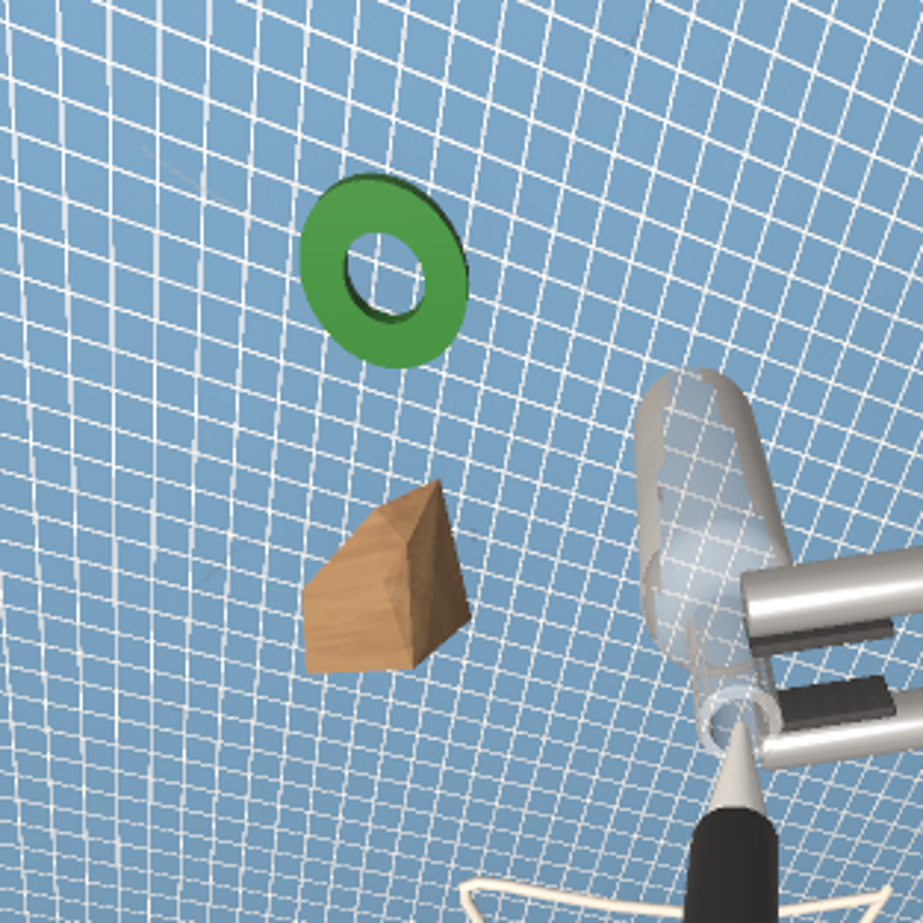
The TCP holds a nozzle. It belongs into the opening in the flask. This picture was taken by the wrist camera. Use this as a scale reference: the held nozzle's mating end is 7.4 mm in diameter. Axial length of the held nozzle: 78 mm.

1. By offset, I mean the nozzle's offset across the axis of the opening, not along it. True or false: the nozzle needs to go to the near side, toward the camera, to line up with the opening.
False
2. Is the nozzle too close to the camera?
Yes.
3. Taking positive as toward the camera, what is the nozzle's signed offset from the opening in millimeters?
+5.7 mm
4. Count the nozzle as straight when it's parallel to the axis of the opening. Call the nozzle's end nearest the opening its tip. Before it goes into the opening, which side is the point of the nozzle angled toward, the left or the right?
It's angled toward the right.
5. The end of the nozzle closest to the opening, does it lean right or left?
It leans right.
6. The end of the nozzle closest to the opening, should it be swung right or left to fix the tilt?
It should be swung left.
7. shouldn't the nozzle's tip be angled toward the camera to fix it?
yes
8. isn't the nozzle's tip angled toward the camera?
no
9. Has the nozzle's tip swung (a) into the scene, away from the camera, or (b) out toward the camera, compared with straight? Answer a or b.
a
